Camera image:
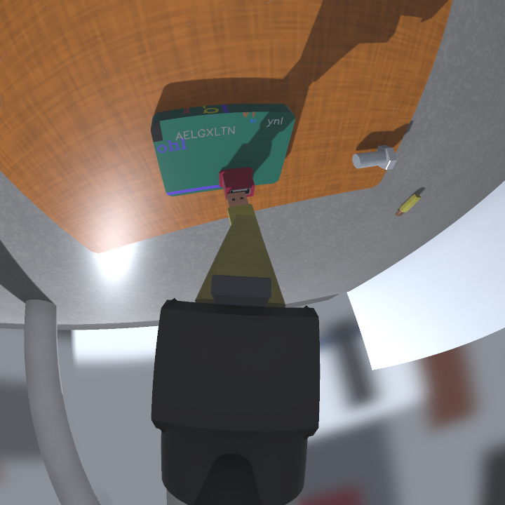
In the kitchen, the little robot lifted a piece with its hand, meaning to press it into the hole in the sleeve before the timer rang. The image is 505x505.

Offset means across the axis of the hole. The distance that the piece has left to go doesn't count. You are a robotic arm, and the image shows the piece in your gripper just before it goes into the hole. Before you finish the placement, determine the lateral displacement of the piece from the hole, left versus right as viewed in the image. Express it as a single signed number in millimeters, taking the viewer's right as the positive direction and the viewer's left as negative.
-3.2 mm
